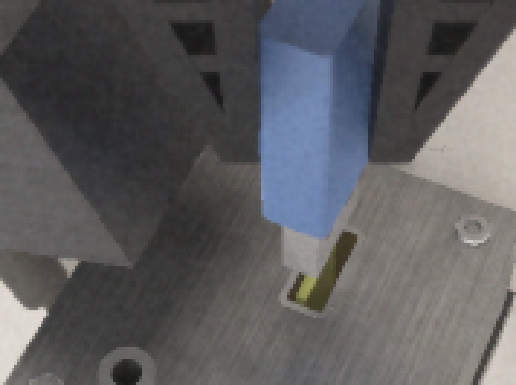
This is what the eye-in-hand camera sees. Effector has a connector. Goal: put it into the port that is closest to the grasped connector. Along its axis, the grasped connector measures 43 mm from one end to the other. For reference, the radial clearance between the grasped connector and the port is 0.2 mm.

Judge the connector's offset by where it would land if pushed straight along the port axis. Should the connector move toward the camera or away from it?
away

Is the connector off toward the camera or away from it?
toward

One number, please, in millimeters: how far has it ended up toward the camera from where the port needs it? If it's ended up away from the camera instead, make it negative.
+2.2 mm

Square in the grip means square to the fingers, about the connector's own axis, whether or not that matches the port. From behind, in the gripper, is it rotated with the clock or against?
with

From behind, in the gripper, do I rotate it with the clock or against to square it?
against

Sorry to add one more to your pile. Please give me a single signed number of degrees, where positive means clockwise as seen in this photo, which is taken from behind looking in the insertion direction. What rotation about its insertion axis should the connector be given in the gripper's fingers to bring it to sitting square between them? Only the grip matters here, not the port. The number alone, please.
-25
